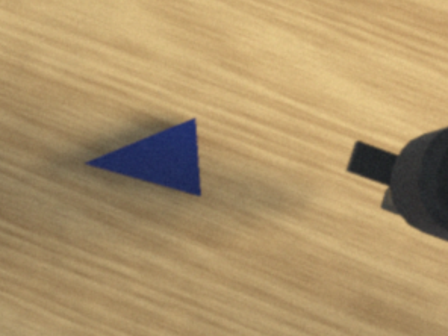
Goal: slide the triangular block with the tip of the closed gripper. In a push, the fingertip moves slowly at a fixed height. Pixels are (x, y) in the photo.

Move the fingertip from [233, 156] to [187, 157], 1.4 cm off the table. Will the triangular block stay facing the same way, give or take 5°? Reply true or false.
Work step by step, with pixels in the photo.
In the photo, it goes mostly left.
The center of mass is at [160, 159].
The push's line passes through the center of mass.
Pushing left, through the center of mass, slides it with almost no turn.
Answer: true
